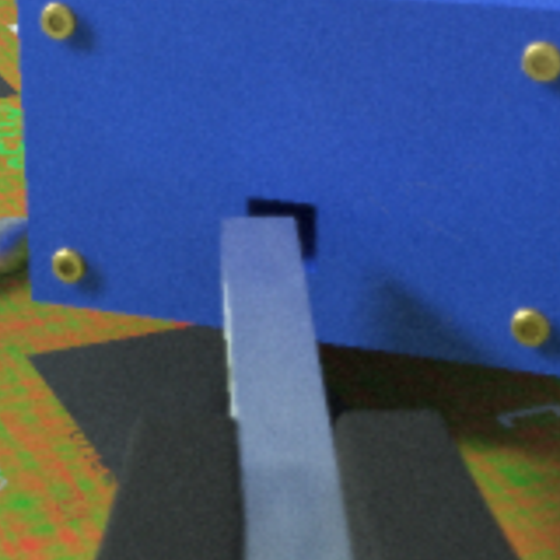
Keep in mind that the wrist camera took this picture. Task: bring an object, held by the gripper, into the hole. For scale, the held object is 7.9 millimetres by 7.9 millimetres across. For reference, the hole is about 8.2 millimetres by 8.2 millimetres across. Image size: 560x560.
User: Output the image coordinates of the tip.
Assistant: [258, 250]
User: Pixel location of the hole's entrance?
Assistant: [282, 234]
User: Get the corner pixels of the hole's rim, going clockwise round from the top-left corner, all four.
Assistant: [247, 196], [317, 204], [317, 273], [248, 264]
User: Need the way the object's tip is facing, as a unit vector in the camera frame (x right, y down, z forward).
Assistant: [0.00, -0.35, 0.94]
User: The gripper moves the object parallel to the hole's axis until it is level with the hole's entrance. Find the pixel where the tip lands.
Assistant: [273, 233]
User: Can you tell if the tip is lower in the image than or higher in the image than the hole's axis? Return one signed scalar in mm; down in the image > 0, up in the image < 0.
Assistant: -0.1
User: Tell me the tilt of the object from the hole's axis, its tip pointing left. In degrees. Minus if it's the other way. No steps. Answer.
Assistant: 21
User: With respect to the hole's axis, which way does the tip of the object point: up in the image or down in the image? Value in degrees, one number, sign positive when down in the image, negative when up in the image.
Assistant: 0
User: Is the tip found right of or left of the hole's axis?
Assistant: left
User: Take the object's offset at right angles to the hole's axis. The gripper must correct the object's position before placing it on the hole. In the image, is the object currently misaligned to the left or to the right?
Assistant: To the left
